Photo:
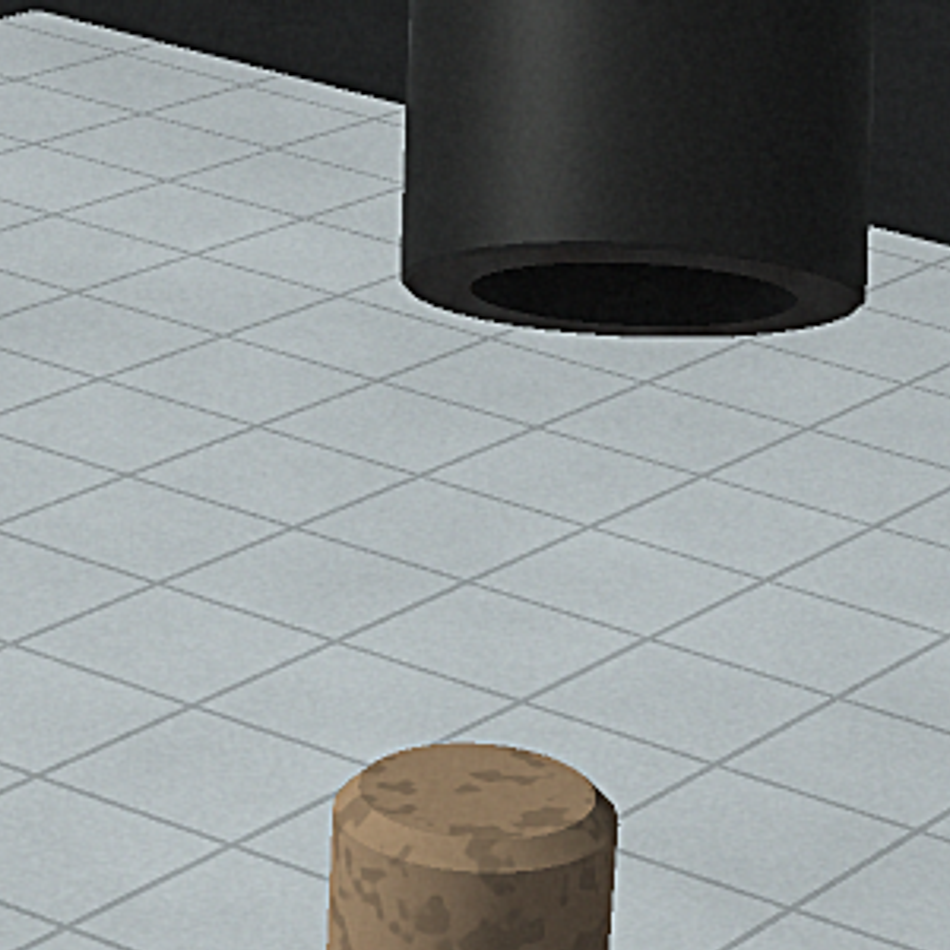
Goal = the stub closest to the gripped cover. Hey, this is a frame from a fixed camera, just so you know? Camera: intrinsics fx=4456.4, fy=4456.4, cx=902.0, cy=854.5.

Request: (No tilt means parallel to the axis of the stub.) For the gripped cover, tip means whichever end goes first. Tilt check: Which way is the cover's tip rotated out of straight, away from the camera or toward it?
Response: The tip is rotated 28° toward the camera.
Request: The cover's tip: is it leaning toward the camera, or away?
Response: toward
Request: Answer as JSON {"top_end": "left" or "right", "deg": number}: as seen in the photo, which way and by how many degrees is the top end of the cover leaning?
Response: {"top_end": "left", "deg": 2}
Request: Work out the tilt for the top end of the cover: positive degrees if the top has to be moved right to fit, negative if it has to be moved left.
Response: +2°
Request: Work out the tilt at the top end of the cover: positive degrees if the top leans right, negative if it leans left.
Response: -2°
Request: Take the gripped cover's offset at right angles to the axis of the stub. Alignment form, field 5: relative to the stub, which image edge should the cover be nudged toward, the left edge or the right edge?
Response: Left edge
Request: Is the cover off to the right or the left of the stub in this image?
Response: The right
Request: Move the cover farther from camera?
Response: Yes
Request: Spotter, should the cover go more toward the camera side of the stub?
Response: No
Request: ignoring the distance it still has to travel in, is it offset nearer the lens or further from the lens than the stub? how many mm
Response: nearer the lens, 3 mm
